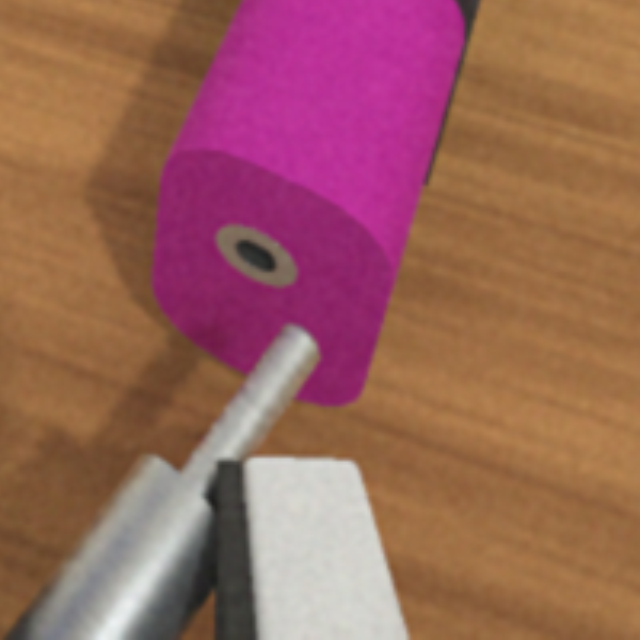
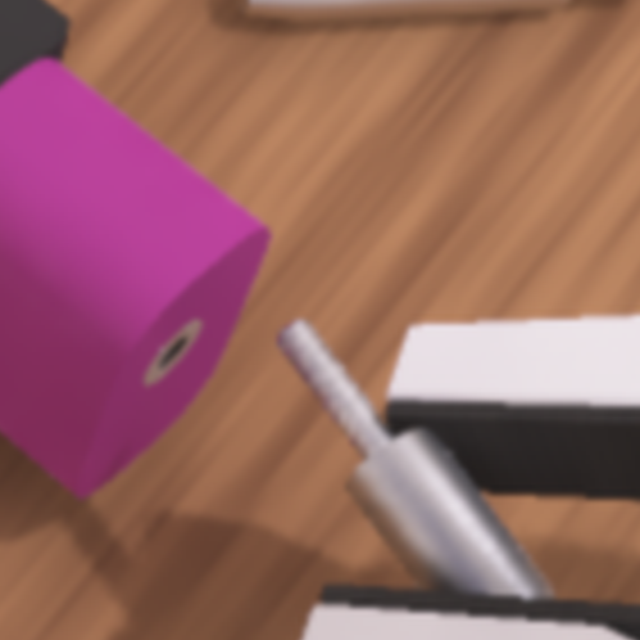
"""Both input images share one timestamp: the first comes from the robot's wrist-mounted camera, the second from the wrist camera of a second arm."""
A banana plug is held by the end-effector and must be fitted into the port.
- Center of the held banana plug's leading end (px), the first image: [305, 337]
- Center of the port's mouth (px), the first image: [256, 255]
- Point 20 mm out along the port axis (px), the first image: [178, 456]
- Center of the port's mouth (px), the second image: [172, 352]
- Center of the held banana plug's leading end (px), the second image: [289, 329]
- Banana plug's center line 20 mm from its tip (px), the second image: [400, 475]
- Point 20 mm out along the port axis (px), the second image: [316, 470]
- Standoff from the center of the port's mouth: 8.1 mm
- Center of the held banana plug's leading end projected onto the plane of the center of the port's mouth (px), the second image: [230, 282]
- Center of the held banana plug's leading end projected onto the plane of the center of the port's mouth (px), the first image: [332, 258]
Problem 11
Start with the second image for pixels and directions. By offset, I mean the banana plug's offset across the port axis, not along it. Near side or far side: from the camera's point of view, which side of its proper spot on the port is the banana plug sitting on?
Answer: Near side
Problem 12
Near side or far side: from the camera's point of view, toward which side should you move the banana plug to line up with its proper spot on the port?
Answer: Far side
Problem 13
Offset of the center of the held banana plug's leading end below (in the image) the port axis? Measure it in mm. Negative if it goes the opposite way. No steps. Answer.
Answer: -9.5
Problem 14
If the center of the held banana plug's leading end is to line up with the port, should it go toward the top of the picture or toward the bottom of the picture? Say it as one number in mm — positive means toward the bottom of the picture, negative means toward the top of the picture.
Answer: +9.5
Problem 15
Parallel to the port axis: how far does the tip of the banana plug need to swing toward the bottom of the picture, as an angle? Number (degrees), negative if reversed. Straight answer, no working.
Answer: +13
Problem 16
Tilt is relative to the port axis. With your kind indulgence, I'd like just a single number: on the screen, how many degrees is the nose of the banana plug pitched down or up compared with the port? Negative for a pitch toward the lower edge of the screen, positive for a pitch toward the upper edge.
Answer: +13°
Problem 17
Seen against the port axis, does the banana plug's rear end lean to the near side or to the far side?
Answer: Near side
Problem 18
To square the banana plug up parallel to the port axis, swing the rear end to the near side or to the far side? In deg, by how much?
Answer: Far side, 8 degrees
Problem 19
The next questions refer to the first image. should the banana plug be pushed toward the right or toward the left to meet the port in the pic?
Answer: toward the left
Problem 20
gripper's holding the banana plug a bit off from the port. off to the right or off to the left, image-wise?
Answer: to the right
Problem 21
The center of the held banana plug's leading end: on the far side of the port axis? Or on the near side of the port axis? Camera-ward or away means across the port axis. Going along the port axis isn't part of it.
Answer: Near side
